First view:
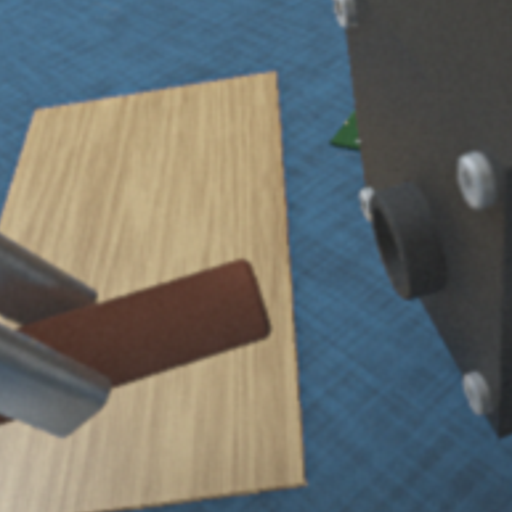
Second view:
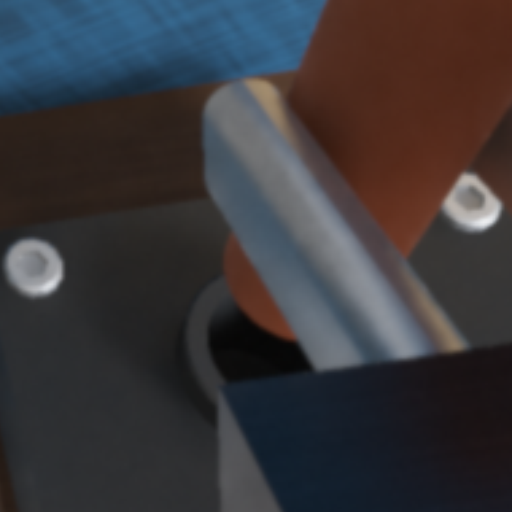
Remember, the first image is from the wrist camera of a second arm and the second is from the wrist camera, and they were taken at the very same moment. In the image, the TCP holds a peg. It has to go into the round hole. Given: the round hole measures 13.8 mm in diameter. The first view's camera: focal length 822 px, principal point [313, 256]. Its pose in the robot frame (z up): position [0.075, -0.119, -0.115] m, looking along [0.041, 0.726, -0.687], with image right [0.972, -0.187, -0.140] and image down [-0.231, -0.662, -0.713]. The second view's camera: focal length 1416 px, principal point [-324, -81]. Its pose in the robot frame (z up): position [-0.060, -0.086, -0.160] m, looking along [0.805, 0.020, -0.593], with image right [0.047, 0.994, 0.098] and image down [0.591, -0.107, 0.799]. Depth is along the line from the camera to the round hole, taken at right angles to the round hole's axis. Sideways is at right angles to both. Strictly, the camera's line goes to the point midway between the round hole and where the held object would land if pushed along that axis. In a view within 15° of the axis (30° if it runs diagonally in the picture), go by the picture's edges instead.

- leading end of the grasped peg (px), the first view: [261, 296]
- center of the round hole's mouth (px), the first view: [387, 247]
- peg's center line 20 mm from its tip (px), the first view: [136, 335]
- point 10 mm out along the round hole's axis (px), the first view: [329, 266]
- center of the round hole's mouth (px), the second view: [274, 346]
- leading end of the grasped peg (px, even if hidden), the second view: [296, 276]
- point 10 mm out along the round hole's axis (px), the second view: [293, 313]
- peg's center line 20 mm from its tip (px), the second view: [344, 186]
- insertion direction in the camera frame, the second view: [0.15, 0.58, 0.80]
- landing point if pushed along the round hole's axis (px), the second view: [254, 353]
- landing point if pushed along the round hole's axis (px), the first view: [392, 254]
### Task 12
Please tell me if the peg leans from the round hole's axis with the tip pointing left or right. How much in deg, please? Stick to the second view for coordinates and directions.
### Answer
0.1 degrees right
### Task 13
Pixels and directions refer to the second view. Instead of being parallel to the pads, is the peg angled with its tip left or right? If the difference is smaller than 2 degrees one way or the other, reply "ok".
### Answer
ok
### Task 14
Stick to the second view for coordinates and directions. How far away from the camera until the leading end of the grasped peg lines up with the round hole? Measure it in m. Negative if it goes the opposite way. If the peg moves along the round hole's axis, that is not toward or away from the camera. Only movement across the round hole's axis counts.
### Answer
0.002
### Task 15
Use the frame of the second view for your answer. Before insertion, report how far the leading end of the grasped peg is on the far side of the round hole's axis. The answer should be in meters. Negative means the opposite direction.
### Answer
-0.002
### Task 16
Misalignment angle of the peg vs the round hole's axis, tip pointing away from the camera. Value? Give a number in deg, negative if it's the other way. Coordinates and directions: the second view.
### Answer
0.0
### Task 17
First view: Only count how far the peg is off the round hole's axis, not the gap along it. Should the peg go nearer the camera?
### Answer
No
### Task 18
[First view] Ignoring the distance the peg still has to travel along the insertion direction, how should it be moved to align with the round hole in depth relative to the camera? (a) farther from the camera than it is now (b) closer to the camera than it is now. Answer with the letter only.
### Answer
a
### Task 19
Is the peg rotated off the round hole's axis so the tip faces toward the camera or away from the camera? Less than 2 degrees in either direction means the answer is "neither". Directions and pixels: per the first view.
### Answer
neither
